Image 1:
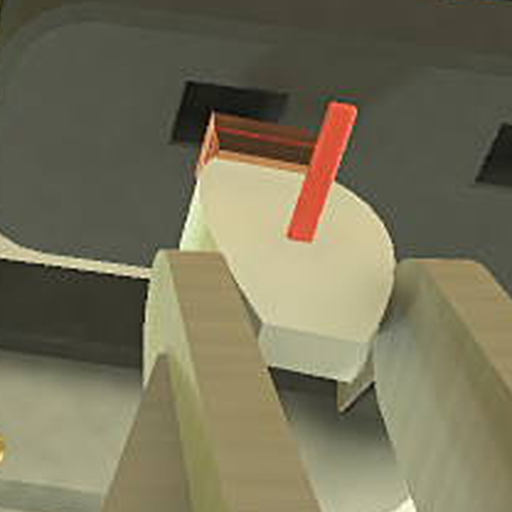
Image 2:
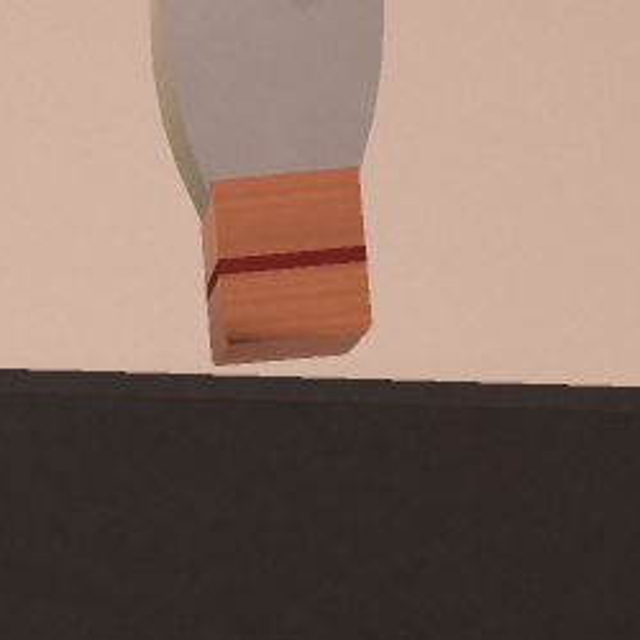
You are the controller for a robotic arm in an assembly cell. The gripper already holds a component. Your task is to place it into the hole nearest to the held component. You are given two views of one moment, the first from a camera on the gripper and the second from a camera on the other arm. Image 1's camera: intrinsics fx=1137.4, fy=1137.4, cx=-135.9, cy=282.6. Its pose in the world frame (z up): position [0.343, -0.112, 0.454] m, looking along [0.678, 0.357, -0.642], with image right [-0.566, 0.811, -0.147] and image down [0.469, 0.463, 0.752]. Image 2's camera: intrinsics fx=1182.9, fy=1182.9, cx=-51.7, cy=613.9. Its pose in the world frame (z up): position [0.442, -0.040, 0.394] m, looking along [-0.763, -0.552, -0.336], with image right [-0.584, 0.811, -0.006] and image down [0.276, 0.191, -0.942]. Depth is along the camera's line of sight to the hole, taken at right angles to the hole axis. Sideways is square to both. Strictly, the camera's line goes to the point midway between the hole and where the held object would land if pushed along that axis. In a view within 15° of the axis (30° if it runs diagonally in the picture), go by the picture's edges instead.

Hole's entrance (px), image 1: (228, 119)
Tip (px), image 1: (252, 150)
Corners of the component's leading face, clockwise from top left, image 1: (212, 111), (311, 129), (292, 188), (195, 170)
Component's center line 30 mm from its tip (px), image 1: (305, 344)
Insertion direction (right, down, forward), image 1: [0.10, -0.56, 0.82]
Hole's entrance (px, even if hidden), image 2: (252, 410)
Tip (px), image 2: (288, 349)
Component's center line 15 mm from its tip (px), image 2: (265, 71)
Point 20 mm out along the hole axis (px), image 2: (274, 26)
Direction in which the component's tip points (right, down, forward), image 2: [0.07, 1.00, -0.04]
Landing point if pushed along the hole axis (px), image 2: (285, 410)
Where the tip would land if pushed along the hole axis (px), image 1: (245, 131)
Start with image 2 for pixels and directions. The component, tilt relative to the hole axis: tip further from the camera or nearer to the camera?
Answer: Nearer
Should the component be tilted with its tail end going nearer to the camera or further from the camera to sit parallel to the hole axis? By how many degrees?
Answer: Nearer, 5°
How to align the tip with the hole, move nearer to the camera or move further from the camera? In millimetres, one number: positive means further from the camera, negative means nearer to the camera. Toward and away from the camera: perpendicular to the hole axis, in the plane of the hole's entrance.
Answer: 1
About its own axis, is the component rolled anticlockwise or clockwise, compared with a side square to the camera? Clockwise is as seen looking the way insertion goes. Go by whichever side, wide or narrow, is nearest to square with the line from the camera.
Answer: Anticlockwise
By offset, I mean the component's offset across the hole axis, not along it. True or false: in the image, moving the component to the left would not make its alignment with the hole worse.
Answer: True
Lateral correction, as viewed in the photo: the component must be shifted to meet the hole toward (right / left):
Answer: Left
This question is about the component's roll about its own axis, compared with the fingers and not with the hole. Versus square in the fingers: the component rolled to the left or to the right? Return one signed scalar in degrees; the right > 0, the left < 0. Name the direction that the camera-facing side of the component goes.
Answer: -8
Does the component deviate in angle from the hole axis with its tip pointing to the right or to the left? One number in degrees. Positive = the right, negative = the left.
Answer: 8
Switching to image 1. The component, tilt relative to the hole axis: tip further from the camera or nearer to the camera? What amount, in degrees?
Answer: Further, 9°
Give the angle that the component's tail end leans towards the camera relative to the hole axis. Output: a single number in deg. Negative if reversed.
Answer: 9
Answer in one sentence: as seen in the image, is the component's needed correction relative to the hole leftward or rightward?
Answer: Its needed correction is leftward.
